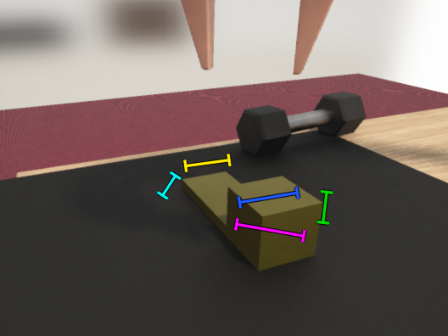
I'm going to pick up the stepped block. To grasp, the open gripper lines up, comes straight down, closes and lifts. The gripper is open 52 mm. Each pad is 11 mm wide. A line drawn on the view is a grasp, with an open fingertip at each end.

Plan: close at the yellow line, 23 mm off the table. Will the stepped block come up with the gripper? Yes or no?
No
